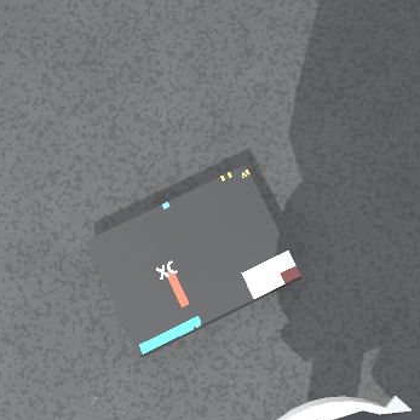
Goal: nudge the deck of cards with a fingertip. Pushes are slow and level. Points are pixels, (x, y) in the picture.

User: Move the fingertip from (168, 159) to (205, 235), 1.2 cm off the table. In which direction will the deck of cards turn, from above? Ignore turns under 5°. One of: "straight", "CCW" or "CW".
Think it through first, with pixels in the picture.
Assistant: In the picture, it goes mostly down.
The center of mass is at (194, 260).
The push's line passes right of the center of mass.
Pushing down, right of the center of mass, turns it clockwise.
Answer: CW
